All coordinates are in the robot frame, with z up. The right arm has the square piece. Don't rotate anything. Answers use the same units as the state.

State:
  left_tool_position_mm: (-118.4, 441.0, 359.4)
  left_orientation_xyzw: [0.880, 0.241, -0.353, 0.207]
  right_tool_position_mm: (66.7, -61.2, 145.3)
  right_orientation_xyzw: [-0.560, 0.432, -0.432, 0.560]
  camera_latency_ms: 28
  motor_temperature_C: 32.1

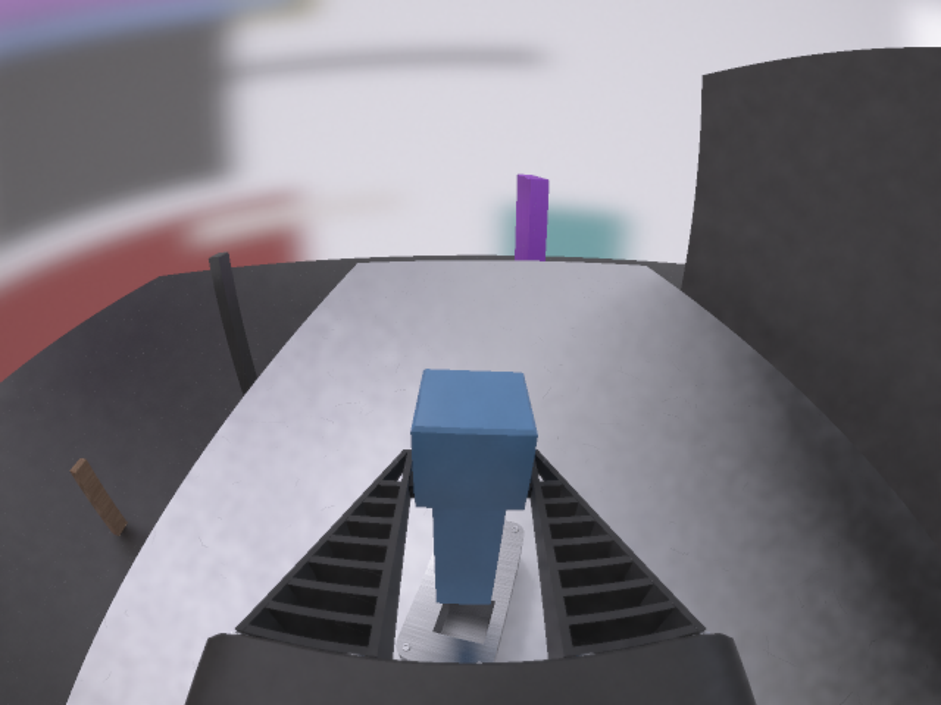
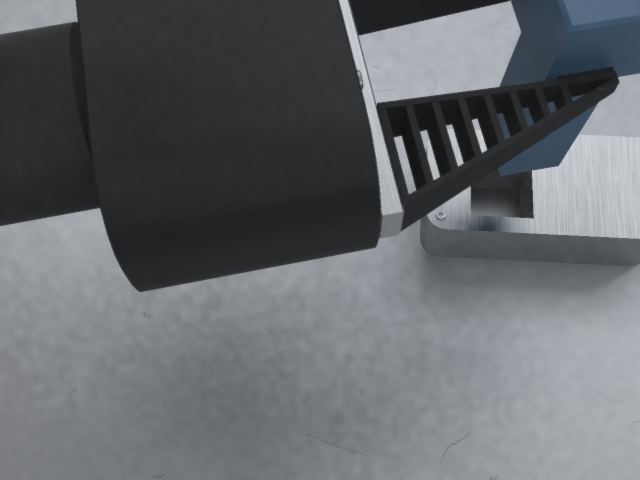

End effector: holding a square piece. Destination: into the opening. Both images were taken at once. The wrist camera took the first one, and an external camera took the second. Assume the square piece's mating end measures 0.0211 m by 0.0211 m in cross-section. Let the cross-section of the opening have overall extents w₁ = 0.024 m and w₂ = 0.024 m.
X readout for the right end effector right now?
66.7 mm
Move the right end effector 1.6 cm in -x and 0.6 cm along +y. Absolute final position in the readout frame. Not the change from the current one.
(50.7, -55.2, 145.3)
